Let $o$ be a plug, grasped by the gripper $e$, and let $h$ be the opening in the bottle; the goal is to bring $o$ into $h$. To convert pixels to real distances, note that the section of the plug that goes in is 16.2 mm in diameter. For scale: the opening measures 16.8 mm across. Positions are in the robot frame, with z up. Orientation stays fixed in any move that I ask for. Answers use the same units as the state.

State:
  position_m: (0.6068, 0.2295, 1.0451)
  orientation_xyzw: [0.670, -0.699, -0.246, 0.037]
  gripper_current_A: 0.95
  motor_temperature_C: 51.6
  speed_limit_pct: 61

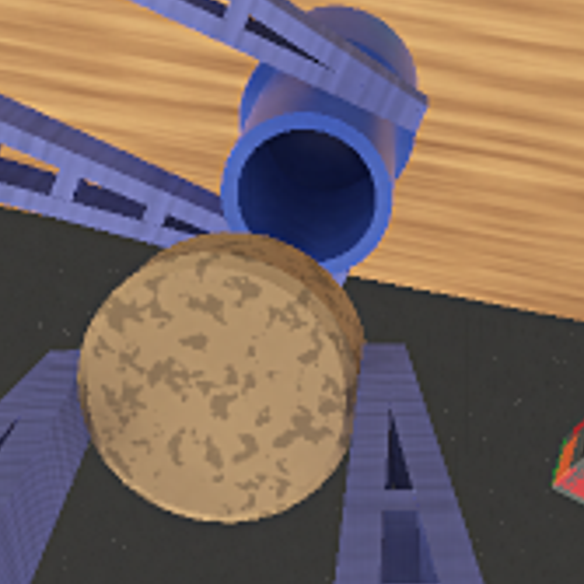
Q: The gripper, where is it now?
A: (0.6068, 0.2295, 1.0451)
